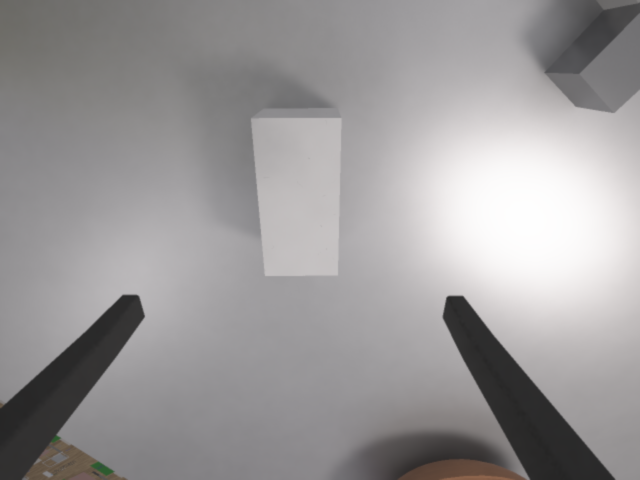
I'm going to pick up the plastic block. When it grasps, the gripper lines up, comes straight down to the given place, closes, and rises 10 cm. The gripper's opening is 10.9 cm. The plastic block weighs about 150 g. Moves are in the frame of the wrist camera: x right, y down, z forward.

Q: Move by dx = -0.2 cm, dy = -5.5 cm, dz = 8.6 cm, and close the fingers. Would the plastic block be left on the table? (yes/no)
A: no

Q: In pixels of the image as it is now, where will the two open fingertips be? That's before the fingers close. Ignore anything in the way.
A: (211, 189) and (390, 189)
